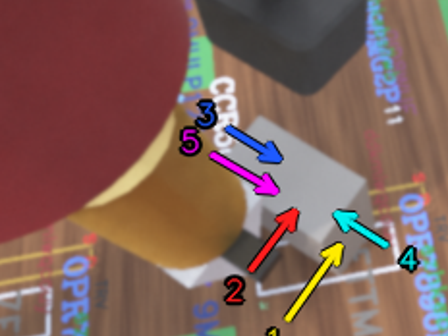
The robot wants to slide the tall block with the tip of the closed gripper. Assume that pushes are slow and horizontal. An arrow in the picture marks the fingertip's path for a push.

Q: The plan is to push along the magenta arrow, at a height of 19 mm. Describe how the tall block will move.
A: It slides along with almost no turn.

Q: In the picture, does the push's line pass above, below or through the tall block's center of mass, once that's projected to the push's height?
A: Through it

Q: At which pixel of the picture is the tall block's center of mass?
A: [302, 202]
